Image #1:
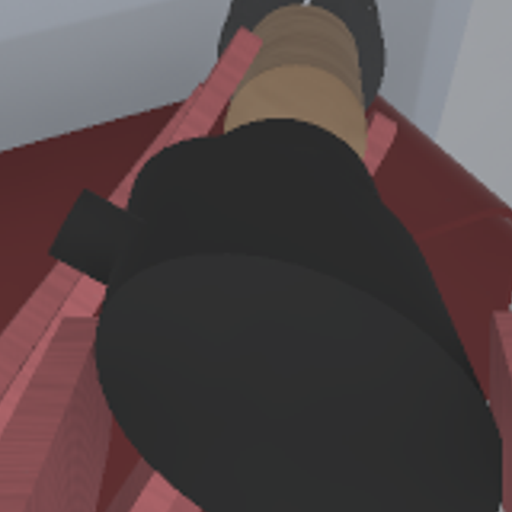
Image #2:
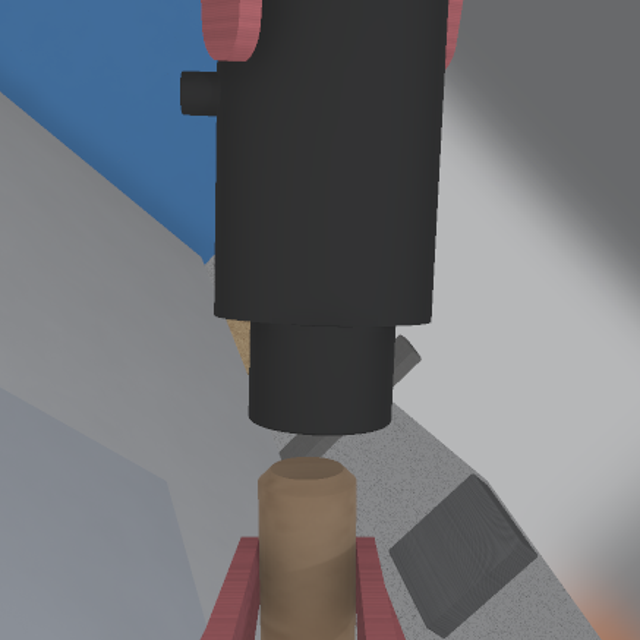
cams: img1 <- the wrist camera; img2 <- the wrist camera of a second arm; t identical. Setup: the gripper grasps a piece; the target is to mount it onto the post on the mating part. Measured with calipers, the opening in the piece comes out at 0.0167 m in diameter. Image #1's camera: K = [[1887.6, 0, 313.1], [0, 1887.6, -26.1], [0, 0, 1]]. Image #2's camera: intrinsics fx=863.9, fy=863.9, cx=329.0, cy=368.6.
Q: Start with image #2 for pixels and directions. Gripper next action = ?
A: Swing the piece's back end 2° to the near side, pivoting on its leading end. Move the piece 2 mm left and 6 mm to the far side. Then guide it straight on.
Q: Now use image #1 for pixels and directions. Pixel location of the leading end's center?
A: (278, 218)
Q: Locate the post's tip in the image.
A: (295, 139)
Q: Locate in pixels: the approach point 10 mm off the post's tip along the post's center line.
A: (293, 158)
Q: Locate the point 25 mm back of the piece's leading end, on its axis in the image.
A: (286, 280)
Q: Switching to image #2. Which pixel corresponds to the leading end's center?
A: (319, 418)
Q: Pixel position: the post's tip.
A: (307, 467)
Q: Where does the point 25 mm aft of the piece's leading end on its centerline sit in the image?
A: (325, 246)
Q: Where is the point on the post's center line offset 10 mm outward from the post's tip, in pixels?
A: (306, 405)
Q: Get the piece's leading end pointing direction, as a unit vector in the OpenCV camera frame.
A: [-0.03, 0.99, 0.17]
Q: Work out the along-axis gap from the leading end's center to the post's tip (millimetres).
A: 10
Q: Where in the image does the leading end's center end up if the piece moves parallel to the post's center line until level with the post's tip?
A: (320, 481)
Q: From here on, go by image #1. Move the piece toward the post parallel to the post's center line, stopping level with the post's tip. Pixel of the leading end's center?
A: (280, 197)
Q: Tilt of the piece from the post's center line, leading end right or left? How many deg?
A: 3° left
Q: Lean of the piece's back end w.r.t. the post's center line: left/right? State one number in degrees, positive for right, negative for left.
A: 3
